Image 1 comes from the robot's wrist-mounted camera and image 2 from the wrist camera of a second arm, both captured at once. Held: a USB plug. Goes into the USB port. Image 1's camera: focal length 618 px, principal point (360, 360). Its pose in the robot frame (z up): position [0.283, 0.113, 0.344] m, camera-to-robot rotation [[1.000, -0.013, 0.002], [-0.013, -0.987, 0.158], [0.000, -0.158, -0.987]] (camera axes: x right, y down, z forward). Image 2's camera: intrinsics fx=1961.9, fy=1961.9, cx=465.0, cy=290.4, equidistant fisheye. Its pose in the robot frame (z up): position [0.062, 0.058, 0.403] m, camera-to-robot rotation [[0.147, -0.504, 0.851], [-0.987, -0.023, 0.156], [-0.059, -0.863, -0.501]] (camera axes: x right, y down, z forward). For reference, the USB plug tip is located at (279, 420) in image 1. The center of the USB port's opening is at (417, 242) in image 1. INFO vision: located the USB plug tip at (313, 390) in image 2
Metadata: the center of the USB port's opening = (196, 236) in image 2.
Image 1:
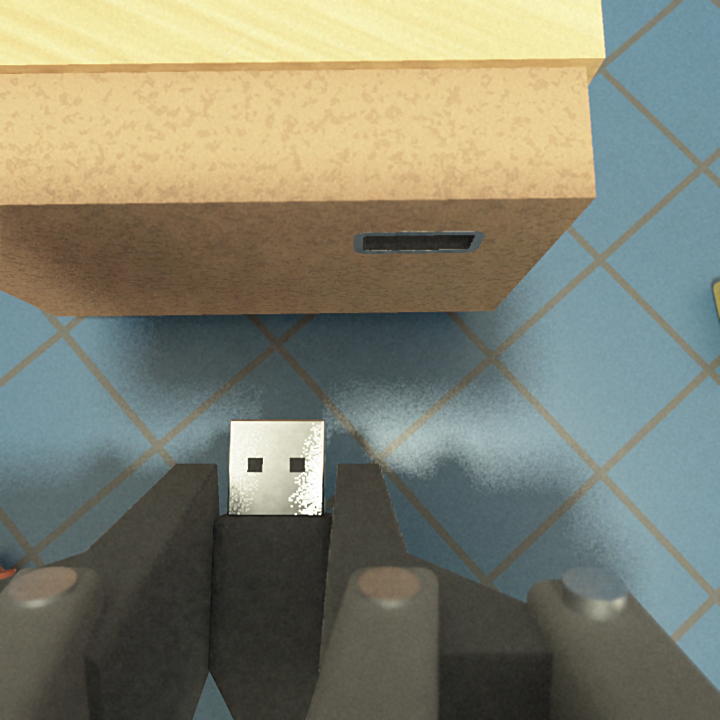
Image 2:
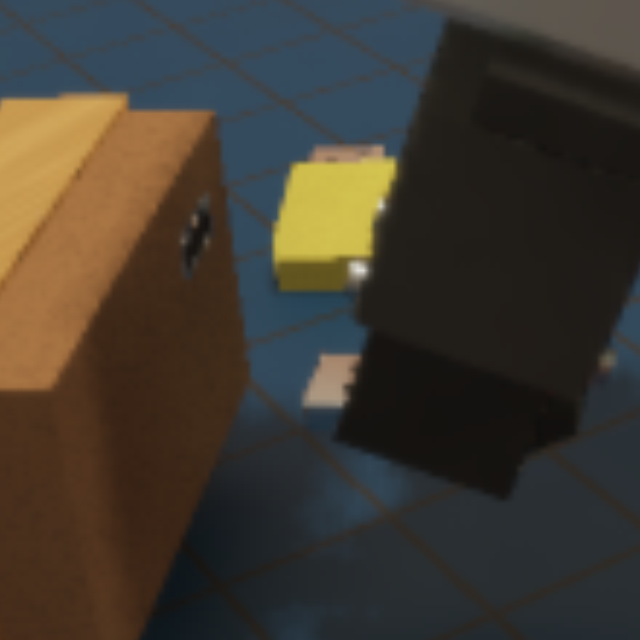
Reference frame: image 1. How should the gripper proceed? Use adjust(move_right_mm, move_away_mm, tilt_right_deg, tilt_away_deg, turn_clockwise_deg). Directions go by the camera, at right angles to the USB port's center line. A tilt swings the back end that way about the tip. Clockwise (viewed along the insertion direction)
adjust(17.0, -13.8, 1, 0, 0)

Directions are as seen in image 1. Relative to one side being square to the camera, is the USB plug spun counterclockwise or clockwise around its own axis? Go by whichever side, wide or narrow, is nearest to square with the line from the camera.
counterclockwise
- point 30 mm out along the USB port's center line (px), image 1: (425, 513)
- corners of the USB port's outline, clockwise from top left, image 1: (362, 235), (476, 234), (468, 249), (362, 250)
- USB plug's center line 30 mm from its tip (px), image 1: (274, 665)
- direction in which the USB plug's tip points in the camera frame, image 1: [0.00, -0.99, 0.16]
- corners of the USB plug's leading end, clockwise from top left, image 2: (322, 352), (325, 380), (305, 430), (301, 401)
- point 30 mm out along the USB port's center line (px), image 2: (409, 240)
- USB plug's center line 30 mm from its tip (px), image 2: (538, 400)
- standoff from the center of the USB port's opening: 19.1 mm
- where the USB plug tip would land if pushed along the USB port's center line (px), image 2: (175, 385)
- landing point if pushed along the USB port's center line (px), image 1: (280, 278)

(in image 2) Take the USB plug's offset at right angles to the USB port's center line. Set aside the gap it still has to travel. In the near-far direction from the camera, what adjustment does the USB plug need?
Move it farther from the camera.

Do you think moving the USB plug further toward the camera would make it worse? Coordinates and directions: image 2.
Yes
